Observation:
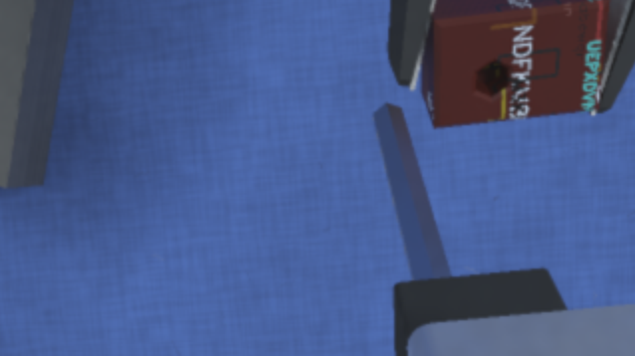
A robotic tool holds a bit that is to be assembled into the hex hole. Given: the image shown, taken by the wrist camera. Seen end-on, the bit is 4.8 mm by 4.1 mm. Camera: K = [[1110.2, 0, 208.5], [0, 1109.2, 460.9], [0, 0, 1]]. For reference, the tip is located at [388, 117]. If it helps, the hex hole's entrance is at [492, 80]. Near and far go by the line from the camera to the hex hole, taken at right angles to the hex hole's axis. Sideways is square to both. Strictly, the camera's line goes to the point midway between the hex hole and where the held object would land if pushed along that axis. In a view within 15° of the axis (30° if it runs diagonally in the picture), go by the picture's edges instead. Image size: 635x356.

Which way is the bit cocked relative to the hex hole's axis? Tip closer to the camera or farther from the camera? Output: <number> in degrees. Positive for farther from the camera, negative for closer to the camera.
0
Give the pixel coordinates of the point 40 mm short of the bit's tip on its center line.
[425, 257]
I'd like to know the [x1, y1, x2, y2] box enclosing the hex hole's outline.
[476, 63, 509, 97]
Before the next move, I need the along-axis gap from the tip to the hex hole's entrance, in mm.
14 mm
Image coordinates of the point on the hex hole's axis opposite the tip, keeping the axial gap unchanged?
[510, 117]
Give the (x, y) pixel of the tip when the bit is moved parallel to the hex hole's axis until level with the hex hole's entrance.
[378, 80]
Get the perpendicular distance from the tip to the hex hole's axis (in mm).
18 mm
